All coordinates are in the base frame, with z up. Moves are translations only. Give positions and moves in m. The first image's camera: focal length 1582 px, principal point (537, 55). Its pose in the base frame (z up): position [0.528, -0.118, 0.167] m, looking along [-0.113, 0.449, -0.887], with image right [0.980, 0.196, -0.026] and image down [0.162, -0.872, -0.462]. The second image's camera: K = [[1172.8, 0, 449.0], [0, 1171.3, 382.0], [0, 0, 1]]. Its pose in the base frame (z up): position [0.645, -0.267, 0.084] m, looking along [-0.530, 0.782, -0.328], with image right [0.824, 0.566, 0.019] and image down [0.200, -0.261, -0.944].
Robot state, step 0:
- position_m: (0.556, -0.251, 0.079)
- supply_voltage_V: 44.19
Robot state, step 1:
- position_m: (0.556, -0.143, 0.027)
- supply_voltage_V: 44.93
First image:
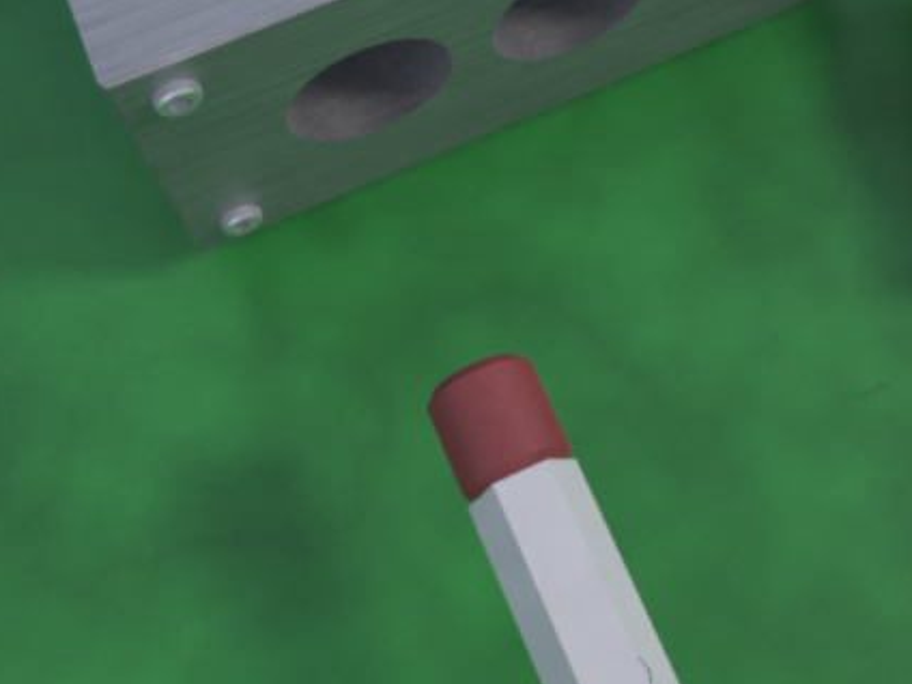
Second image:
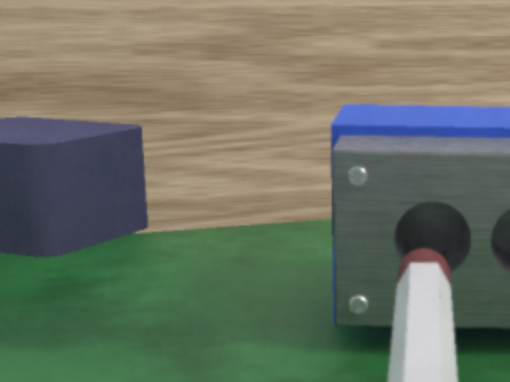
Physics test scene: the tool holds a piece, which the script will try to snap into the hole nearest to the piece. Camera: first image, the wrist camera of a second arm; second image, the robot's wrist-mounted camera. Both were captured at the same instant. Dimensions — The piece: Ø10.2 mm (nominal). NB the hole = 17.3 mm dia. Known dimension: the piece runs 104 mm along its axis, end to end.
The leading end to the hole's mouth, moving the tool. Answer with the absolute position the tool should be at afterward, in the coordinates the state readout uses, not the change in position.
(0.540, -0.117, 0.027)
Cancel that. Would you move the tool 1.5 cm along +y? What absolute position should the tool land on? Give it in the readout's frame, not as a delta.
(0.556, -0.128, 0.027)
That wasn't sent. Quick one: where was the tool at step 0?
(0.556, -0.251, 0.079)
